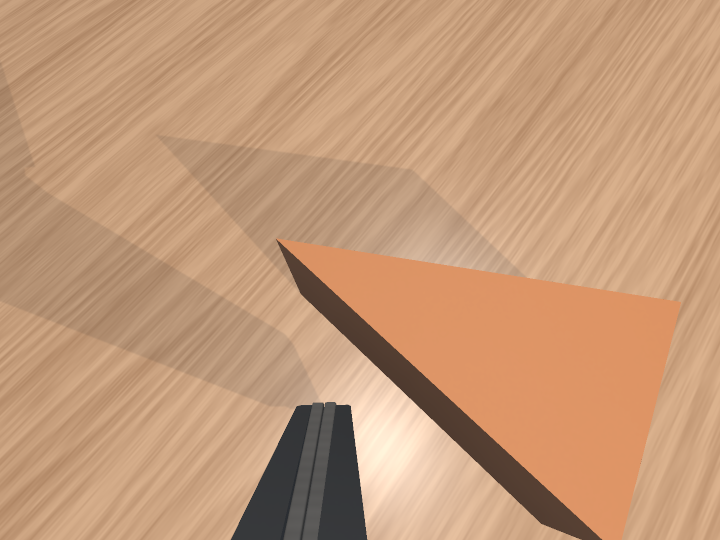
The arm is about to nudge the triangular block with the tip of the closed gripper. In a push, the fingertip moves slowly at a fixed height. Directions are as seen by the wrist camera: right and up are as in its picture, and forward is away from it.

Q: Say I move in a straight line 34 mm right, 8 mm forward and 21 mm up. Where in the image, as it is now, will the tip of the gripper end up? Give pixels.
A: (481, 315)

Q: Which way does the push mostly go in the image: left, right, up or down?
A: right

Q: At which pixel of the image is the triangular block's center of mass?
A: (488, 366)

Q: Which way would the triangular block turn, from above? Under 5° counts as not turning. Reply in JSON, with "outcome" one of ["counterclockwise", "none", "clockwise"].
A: {"outcome": "clockwise"}
